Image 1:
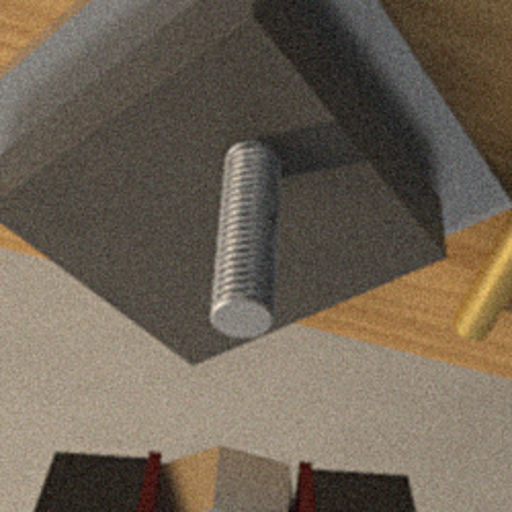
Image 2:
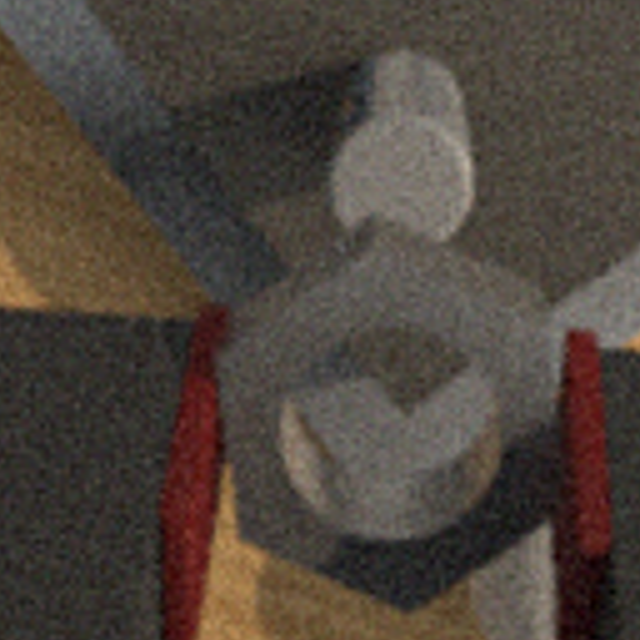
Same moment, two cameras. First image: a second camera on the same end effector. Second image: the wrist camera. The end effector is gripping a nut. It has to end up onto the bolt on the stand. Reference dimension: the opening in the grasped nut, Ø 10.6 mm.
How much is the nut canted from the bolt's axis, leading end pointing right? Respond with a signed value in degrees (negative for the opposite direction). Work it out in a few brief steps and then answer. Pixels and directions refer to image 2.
Leading end at (391,384)
10 mm back along its center line: (391,444)
If it were straight, that would be at (388,444)
The difference has a component of 2.9 px right
At about 21.08 px/mm, that's 2.9 / 21.08 = 0.1 mm
Its tail end leans asin(0.1 / 10) = 1° that way, so its leading end points left
=> -1
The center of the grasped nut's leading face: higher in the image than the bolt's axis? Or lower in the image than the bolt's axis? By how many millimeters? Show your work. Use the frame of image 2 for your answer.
Leading end at (391,384), bolt at (399,186)
Gap along the axis ≈ 30.1 mm
Pushed straight on, it lands at (396,257)
Its miss has a component of 71.2 px down in the image
Scale that way ≈ 14.66 px/mm
Offset = 71.2 / 14.66 = 4.9 mm
=> 4.9 mm lower
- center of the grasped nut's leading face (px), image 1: (229,480)
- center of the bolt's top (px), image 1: (241,319)
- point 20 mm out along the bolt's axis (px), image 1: (233,431)
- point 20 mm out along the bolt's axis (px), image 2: (397,251)
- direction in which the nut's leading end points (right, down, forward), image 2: [0.04, -0.20, 0.98]
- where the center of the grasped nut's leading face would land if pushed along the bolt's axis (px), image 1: (242,299)
